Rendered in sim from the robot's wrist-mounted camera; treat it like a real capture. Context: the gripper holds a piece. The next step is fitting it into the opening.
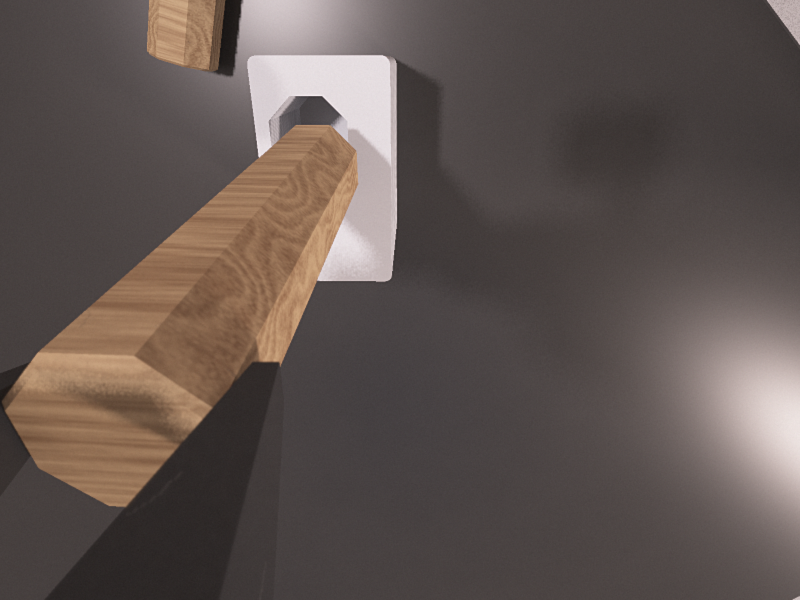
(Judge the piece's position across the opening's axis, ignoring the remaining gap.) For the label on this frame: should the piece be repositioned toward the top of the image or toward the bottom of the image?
Top
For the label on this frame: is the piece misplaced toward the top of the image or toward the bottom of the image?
Bottom
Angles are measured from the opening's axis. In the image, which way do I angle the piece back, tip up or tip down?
Tip down
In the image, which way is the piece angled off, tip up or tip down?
Tip up
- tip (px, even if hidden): [318, 166]
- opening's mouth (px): [309, 138]
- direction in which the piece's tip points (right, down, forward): [0.06, -0.52, 0.85]
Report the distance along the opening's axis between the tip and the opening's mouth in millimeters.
Hard to tell when looking along the axis: roughly 3 to 24 mm. A look from the side would help.
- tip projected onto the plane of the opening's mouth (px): [326, 156]
